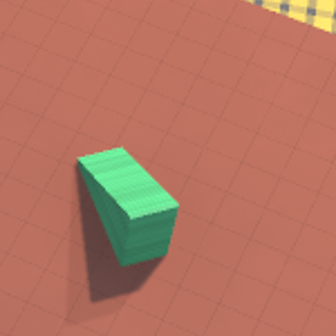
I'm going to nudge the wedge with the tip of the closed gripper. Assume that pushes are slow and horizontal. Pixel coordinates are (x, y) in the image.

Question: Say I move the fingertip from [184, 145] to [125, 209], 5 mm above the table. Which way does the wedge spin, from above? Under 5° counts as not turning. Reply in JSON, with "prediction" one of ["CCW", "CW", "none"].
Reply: {"prediction": "CCW"}
